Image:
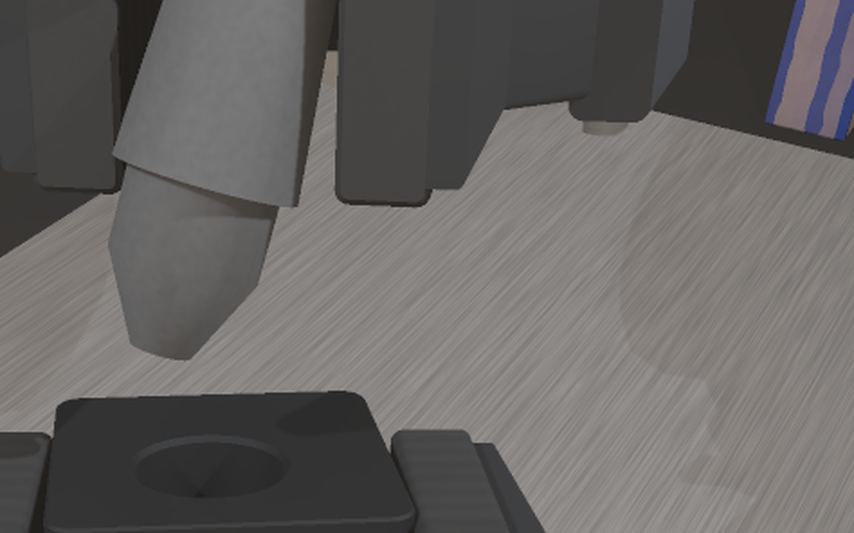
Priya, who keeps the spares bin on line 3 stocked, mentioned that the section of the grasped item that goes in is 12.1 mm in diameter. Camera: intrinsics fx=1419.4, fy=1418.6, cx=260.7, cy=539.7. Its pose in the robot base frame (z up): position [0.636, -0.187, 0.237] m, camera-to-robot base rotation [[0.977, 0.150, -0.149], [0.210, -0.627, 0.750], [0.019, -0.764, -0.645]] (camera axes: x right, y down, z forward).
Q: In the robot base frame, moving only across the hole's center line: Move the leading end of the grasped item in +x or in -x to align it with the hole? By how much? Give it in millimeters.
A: 3.5 mm +x
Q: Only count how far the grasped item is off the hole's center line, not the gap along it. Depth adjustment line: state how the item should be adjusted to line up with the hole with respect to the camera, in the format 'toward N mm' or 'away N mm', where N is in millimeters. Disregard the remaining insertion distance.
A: away 0.7 mm
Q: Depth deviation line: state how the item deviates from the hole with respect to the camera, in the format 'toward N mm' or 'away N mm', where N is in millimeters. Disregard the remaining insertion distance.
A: toward 0.7 mm
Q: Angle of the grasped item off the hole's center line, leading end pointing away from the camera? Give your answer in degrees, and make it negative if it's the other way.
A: -6
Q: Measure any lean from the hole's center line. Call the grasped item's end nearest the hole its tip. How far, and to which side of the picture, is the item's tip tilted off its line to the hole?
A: 16° to the left
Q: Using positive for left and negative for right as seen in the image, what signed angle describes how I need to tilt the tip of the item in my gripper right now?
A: -16°
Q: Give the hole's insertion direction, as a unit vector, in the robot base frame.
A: [0.07, -0.24, -0.97]
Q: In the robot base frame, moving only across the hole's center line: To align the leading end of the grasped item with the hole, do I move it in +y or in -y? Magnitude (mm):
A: 1.6 mm +y
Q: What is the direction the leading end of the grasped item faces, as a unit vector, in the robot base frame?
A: [-0.17, -0.39, -0.90]
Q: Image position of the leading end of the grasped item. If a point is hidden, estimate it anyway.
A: [160, 349]
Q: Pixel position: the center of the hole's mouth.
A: [209, 465]
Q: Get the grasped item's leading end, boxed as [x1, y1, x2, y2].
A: [130, 339, 191, 360]
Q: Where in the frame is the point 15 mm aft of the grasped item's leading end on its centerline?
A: [209, 163]
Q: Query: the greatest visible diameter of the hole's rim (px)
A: 150
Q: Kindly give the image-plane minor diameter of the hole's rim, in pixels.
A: 58
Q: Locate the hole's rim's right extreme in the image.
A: [284, 463]
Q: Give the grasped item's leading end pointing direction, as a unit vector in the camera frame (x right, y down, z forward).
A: [-0.27, 0.91, 0.31]
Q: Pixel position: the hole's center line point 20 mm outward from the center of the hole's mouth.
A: [206, 227]
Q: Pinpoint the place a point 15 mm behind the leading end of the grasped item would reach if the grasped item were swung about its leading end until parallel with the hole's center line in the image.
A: [155, 159]
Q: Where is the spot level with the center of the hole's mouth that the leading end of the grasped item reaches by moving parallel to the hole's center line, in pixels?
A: [164, 469]
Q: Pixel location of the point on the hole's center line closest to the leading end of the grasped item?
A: [208, 346]
